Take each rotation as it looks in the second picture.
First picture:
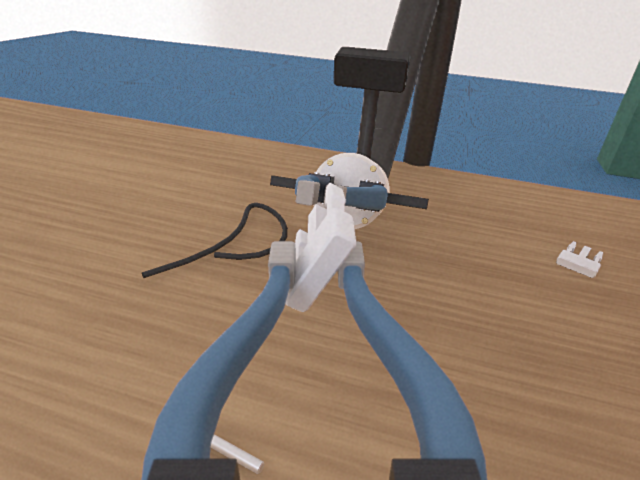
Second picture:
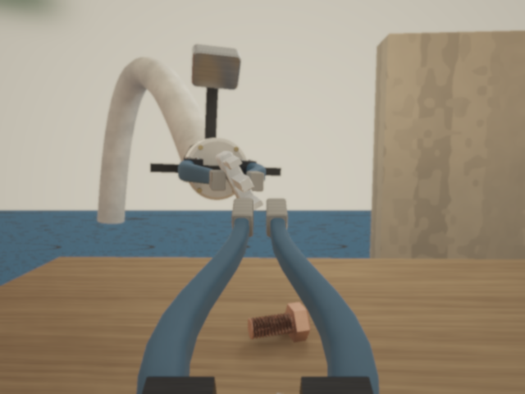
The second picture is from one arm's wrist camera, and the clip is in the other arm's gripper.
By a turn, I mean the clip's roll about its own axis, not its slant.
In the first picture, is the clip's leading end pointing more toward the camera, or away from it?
Away
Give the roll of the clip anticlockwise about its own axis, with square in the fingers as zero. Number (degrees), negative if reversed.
30
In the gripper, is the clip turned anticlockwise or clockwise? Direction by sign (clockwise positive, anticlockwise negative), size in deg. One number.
-30
